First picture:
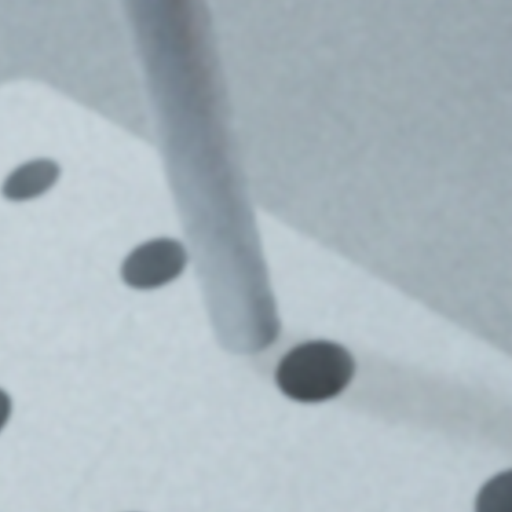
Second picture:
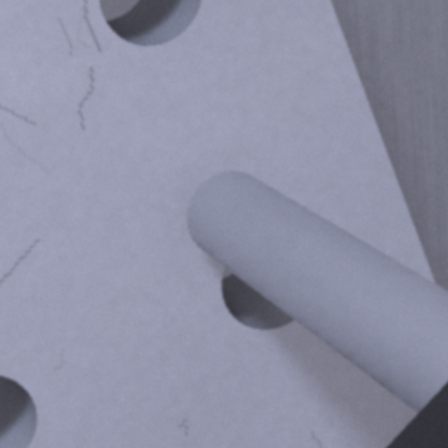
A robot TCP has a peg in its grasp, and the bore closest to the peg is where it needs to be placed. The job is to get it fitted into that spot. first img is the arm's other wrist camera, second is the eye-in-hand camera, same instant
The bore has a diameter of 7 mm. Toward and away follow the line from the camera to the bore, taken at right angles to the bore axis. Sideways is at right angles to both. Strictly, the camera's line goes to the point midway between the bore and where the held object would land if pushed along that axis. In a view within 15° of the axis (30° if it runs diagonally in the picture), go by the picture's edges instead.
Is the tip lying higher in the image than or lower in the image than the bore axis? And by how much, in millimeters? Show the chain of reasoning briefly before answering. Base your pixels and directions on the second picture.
Tip at (227, 213), bore at (269, 281)
Gap along the axis ≈ 1.7 mm
Pushed straight in, it lands at (219, 207)
Its miss has a component of 76.7 px up in the image
Scale that way ≈ 14.15 px/mm
Offset = 76.7 / 14.15 = 5.4 mm
Answer: 5.4 mm higher
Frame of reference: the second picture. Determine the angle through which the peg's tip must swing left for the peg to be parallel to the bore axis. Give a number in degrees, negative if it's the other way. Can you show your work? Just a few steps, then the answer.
Tip at (227, 213)
30 mm back along its center line: (416, 339)
If it were straight, that would be at (401, 341)
The difference has a component of 15.2 px right
At about 18.25 px/mm, that's 15.2 / 18.25 = 0.8 mm
Its tail end leans asin(0.8 / 30) = 2° that way, so its tip points left
Answer: -2
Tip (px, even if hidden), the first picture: (248, 331)
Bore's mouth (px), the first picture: (315, 370)
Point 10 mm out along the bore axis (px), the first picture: (293, 290)
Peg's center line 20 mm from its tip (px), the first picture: (199, 152)
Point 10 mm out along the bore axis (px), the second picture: (319, 321)
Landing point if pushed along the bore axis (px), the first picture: (252, 345)
